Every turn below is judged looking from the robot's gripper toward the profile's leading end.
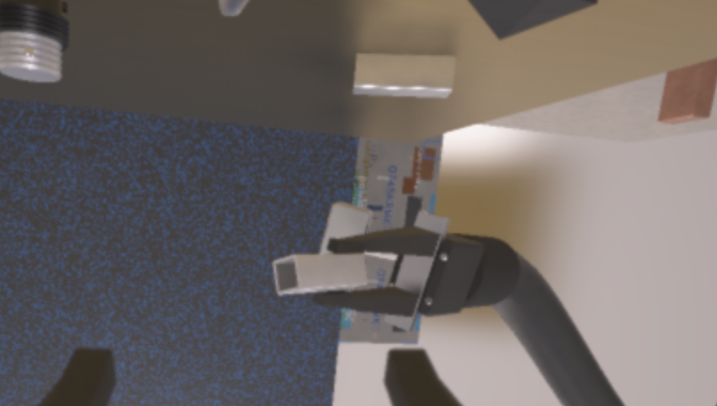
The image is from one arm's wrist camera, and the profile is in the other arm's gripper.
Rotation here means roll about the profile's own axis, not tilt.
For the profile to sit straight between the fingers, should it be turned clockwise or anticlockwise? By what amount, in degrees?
28.8° anticlockwise

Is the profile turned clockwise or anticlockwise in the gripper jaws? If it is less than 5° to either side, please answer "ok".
clockwise
